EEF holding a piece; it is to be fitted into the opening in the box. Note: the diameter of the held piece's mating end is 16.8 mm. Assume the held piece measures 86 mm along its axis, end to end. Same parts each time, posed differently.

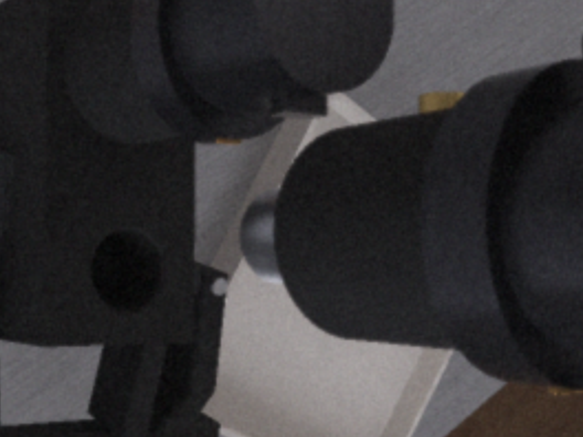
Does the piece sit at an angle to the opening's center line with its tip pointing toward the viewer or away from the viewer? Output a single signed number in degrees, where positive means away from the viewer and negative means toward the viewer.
1

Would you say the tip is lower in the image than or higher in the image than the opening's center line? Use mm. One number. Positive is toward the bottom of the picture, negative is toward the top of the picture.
-6.3

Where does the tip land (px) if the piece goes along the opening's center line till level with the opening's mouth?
(127, 242)

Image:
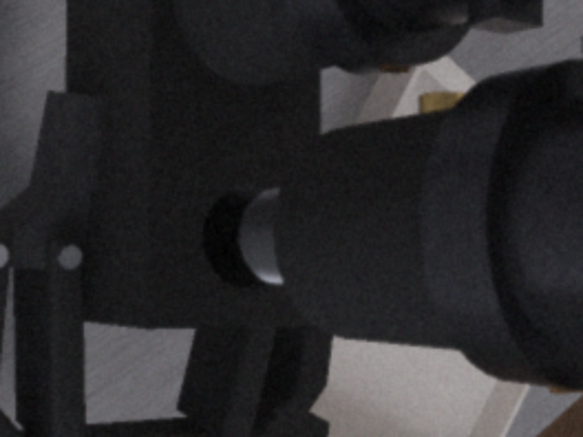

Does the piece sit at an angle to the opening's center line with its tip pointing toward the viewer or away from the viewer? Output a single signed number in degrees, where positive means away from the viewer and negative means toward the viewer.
0

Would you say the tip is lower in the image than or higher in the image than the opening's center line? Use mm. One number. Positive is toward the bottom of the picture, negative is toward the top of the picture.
0.0

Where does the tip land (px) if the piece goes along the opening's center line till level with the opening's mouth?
(246, 237)

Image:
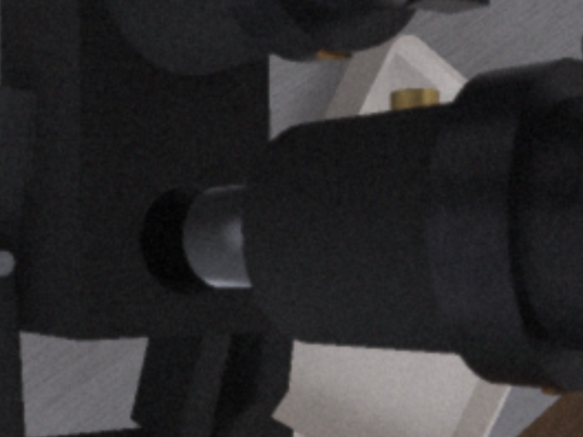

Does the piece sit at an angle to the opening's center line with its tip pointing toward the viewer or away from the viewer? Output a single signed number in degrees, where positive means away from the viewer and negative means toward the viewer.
-12

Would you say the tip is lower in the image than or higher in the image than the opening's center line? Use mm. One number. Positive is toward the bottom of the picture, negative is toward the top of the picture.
-0.2

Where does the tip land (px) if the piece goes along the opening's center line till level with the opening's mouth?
(201, 237)

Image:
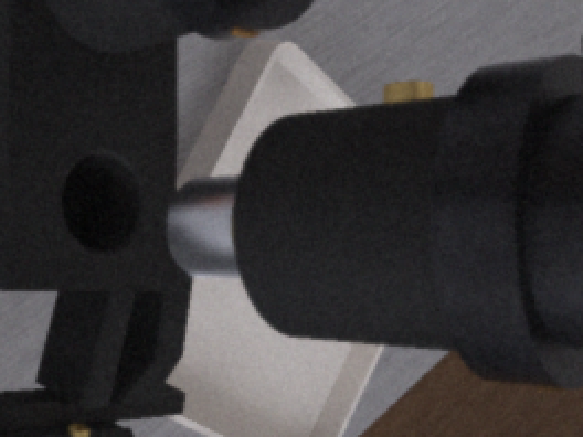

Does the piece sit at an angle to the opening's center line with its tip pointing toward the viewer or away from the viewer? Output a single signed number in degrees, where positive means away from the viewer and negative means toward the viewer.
-7

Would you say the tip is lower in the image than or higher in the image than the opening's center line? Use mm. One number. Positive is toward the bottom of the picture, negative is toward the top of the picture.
5.7

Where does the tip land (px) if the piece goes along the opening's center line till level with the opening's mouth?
(107, 232)

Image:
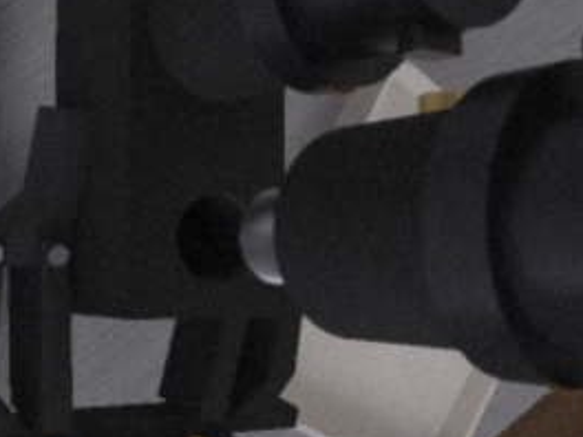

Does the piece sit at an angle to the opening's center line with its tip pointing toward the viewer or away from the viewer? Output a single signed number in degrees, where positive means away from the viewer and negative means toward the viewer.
0

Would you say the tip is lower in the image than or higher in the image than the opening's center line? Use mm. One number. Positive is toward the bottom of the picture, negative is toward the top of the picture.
0.1

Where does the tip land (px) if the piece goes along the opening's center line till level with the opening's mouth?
(187, 239)

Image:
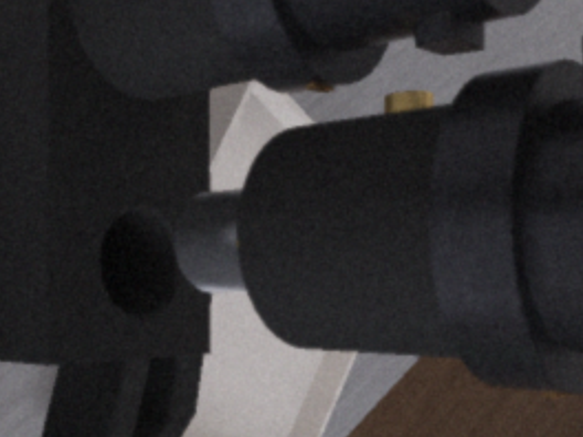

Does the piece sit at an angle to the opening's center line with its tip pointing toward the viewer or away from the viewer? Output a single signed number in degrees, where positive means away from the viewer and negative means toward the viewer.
0

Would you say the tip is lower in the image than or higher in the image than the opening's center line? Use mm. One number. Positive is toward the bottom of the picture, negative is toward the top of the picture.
-3.1

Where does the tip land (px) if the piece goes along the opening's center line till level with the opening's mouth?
(161, 243)

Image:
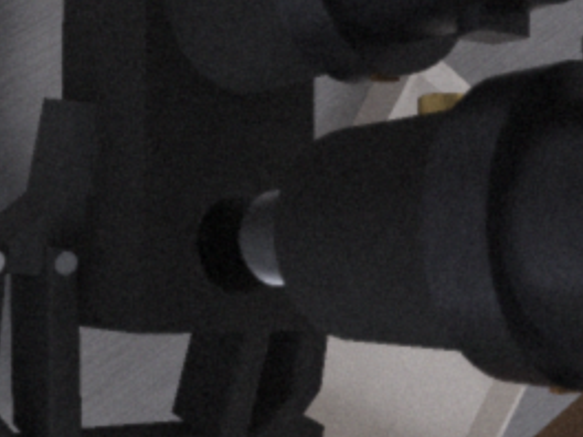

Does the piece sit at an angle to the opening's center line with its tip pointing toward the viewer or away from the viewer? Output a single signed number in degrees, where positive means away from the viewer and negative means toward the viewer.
0

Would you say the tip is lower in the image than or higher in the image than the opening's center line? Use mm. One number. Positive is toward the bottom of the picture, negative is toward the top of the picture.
-0.8

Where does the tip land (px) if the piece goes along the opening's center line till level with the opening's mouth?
(239, 239)

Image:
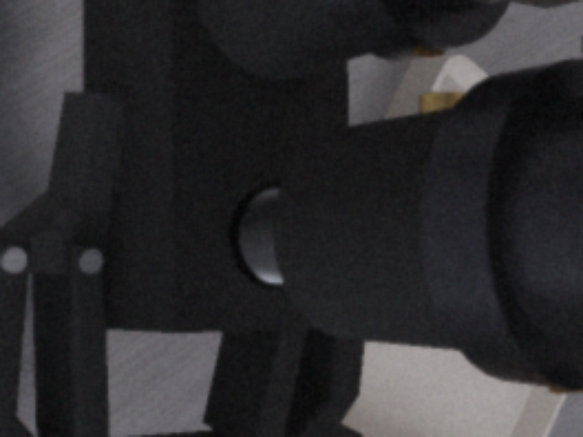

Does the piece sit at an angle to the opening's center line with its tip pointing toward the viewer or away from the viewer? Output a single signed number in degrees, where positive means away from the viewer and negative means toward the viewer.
-1

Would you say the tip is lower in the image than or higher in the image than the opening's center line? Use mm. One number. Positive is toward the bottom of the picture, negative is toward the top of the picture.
-0.1

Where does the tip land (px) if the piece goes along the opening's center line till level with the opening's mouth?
(274, 236)
